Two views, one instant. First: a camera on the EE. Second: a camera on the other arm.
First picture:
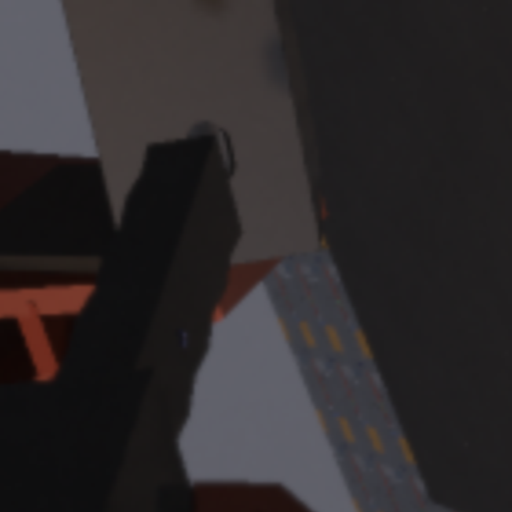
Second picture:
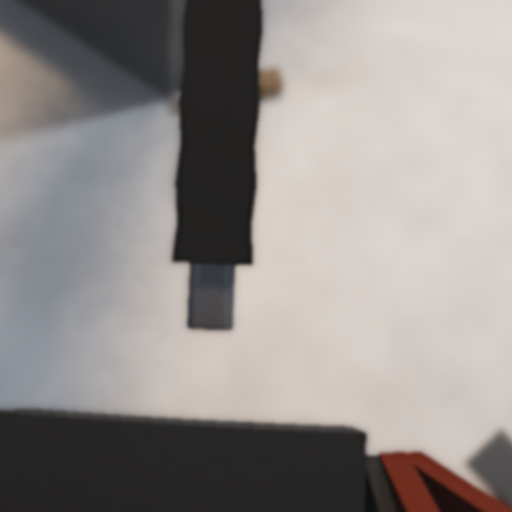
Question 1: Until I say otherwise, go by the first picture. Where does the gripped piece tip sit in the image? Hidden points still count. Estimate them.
[209, 148]
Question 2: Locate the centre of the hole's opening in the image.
[212, 154]
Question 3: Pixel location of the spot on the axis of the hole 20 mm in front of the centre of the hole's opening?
[201, 304]
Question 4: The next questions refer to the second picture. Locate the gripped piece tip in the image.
[209, 330]
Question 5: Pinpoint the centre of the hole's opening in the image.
[253, 423]
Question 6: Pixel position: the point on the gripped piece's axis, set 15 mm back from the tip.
[217, 150]
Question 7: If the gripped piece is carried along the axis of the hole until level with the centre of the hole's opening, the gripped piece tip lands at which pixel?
[205, 420]
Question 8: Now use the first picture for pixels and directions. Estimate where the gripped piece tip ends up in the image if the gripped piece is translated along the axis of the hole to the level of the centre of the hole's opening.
[212, 99]
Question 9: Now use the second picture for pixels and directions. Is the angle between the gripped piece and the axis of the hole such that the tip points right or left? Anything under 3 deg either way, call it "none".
none
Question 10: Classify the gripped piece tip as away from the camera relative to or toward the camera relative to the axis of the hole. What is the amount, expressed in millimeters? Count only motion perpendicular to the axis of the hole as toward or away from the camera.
away, 1.0 mm
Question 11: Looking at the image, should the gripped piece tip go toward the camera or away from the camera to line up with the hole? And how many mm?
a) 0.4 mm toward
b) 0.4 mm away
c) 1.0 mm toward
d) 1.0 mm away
c
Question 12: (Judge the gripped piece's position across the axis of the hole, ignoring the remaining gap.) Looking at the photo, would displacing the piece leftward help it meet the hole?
No
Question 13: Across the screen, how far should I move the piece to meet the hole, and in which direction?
3.9 mm to the right
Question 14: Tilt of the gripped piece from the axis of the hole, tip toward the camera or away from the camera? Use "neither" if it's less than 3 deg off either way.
away
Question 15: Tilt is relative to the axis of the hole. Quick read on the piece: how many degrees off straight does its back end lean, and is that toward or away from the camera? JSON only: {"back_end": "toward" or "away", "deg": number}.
{"back_end": "toward", "deg": 7}
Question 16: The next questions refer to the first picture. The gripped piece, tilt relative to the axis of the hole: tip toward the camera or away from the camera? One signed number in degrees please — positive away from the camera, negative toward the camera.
-2
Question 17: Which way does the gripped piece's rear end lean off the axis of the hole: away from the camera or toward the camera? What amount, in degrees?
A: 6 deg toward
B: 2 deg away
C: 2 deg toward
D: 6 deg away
B
